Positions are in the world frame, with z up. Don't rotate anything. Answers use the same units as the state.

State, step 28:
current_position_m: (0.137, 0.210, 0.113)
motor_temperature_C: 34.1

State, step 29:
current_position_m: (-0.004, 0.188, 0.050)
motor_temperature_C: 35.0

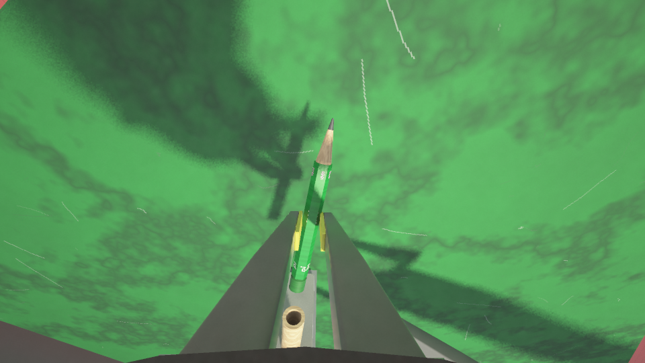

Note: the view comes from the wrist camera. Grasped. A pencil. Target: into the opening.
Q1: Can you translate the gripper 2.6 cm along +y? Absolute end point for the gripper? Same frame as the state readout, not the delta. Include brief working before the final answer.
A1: Now at (-0.004, 0.188, 0.050)
Move by (0.000, 0.026, 0.000)
x: -0.004 + 0.000 = -0.004
y: 0.188 + 0.026 = 0.214
z: 0.050 + 0.000 = 0.050
Final answer: (-0.004, 0.214, 0.050)
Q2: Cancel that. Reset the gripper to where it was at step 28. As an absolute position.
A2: (0.137, 0.210, 0.113)
